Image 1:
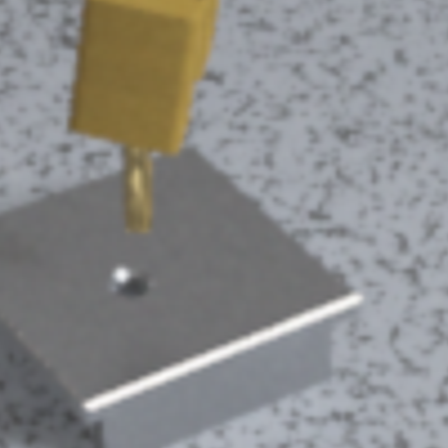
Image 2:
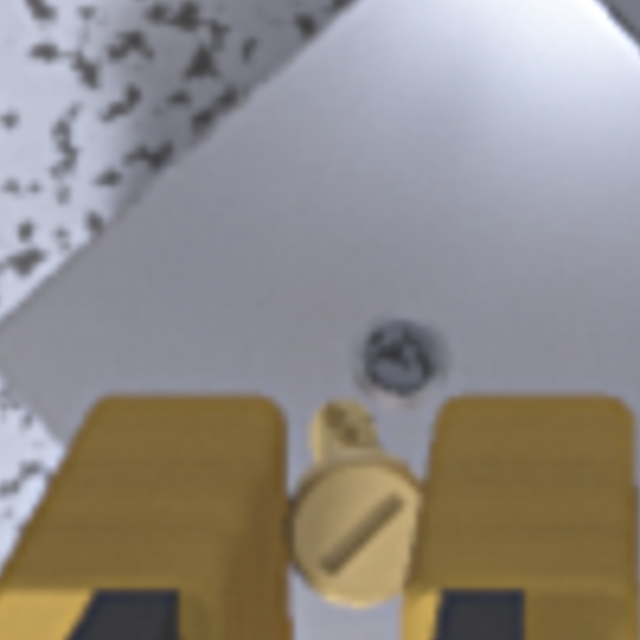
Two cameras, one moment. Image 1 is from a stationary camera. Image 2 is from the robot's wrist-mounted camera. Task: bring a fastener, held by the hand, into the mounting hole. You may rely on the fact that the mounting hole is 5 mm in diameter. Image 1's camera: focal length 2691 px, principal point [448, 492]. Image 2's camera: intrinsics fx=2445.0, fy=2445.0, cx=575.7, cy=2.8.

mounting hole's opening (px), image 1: [131, 282]
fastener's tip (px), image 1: [138, 227]
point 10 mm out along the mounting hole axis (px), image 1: [129, 226]
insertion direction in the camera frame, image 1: [-0.05, 0.74, 0.67]
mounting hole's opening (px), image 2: [399, 360]
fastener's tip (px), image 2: [342, 430]
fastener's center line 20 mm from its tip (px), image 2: [358, 511]
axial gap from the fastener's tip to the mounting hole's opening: 11.8 mm
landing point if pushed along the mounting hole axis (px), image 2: [361, 388]
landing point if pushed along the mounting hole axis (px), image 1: [140, 294]

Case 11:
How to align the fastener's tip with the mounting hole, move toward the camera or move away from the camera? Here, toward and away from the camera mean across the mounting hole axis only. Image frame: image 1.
away

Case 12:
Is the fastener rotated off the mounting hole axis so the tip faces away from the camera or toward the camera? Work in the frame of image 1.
toward

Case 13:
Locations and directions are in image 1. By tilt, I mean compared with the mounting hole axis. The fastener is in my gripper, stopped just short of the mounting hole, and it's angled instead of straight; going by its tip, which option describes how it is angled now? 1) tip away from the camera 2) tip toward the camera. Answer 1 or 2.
2

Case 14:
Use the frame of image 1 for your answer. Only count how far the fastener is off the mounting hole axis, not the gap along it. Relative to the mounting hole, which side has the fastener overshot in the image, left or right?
Right

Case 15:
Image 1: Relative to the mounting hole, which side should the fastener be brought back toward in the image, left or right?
Left

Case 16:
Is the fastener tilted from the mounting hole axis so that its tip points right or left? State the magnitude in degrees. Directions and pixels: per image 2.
left, 8.2 deg

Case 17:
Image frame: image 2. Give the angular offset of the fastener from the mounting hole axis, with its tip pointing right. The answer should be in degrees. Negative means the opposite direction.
-8.2

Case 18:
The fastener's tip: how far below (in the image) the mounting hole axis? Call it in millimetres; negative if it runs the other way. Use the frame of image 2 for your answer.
+1.8

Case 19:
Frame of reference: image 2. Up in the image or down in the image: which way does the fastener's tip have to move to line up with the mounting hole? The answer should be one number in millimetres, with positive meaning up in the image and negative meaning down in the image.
+1.8
